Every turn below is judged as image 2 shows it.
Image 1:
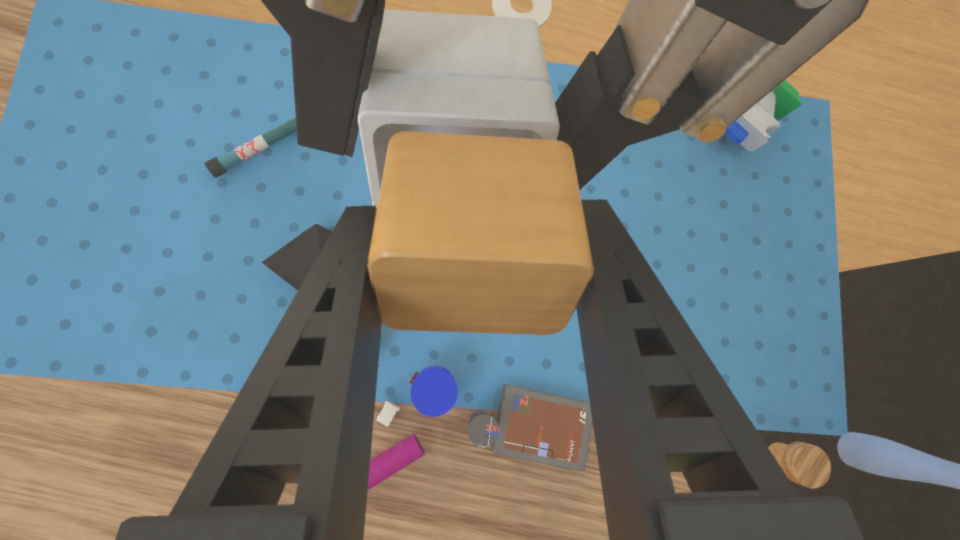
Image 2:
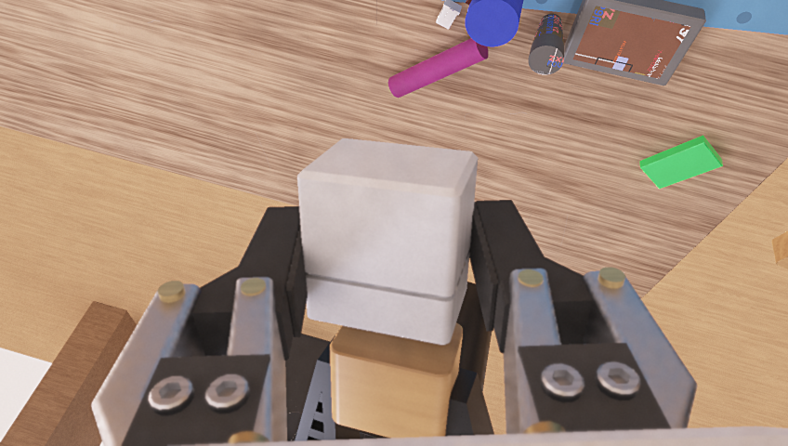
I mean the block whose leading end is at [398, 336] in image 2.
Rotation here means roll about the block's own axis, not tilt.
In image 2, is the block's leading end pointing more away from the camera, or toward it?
Toward
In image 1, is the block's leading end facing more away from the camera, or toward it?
Away
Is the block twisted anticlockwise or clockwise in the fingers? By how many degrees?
5 degrees anticlockwise
